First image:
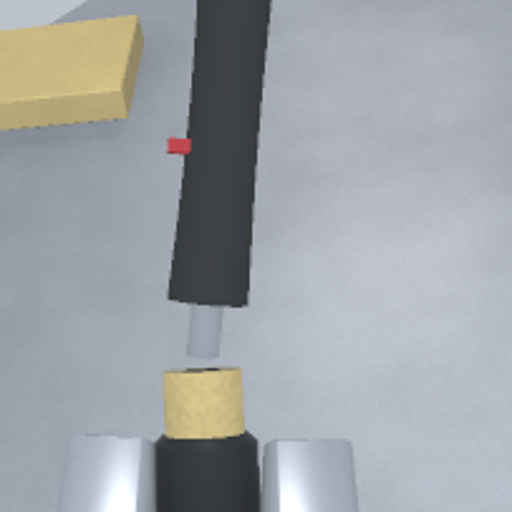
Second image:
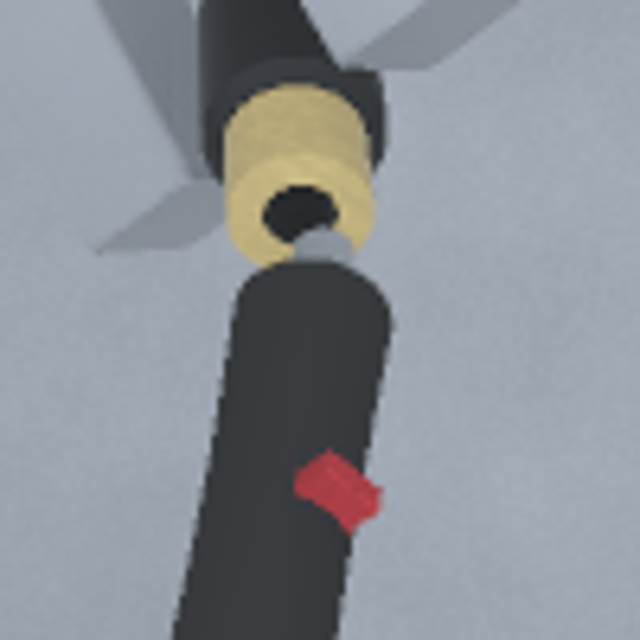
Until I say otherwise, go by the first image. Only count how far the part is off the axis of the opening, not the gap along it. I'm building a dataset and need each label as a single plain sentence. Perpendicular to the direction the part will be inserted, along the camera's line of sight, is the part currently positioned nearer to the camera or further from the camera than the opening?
It is positioned further from the camera.
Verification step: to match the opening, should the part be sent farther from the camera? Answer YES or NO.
NO
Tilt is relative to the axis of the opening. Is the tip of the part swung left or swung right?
It's swung left.
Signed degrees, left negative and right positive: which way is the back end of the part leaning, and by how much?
+8°
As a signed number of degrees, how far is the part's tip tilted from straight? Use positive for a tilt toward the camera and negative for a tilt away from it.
-5°
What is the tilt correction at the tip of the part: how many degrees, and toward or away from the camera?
5° toward the camera
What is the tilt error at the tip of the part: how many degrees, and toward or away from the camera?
5° away from the camera
